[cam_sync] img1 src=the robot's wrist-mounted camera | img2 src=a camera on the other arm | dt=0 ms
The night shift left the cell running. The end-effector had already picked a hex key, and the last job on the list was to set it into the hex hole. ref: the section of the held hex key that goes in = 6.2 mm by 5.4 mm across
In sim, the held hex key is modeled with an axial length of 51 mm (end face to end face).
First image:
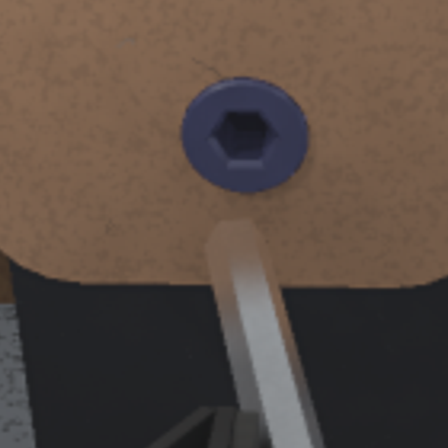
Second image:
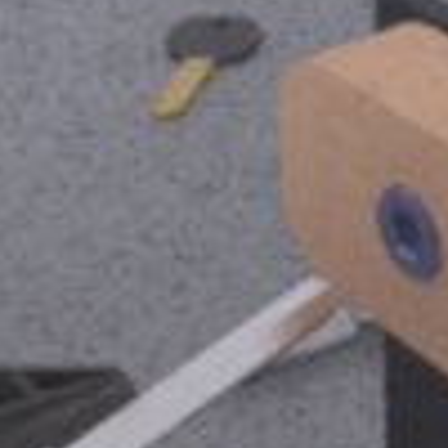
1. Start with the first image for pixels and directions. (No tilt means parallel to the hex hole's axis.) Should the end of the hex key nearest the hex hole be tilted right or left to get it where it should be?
right

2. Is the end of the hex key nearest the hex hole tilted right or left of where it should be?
left

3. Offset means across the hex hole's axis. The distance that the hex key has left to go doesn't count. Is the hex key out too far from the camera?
Yes

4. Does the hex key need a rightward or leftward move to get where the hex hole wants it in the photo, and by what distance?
Leftward, 0.9 mm

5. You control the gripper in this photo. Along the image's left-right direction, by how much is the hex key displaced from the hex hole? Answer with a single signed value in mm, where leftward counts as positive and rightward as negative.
-0.9 mm
